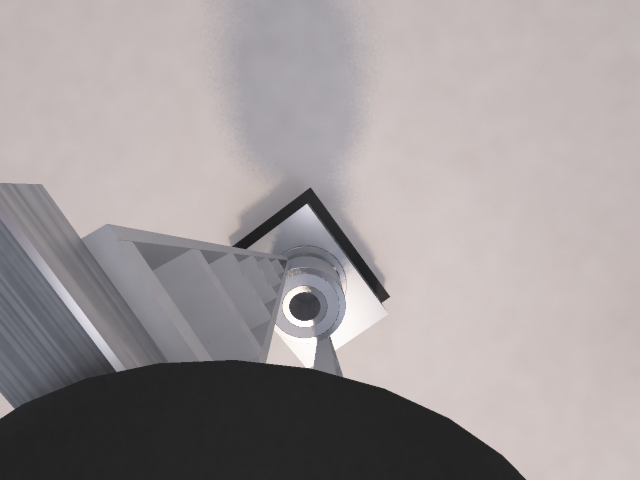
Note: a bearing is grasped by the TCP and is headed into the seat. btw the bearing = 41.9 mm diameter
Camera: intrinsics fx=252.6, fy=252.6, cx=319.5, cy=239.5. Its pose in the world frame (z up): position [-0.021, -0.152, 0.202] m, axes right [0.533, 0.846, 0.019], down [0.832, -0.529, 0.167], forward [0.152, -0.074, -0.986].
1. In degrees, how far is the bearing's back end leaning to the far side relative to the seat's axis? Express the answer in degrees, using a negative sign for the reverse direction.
2

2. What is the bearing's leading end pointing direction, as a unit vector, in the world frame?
[-0.03, 0.02, -1.00]

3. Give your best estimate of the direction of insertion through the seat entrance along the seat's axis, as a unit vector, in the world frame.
[0.00, 0.00, -1.00]

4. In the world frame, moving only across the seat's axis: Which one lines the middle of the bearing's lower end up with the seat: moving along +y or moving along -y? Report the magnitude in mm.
0.1 mm -y
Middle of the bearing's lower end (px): [306, 290]
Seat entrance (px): [306, 285]
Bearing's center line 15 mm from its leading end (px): [305, 302]
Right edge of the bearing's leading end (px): [341, 294]
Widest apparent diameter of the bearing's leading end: 72 px
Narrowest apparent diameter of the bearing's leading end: 67 px
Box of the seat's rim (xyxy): [272, 252, 340, 317]
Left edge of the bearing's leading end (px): [270, 287]
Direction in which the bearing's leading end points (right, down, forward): [-0.01, -0.20, 0.98]
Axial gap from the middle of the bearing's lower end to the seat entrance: 8.5 mm
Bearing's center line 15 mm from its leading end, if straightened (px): [305, 301]
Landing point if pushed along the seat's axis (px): [306, 285]
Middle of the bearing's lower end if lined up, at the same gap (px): [306, 290]
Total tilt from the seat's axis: 2 deg
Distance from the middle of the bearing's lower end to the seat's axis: 0.1 mm
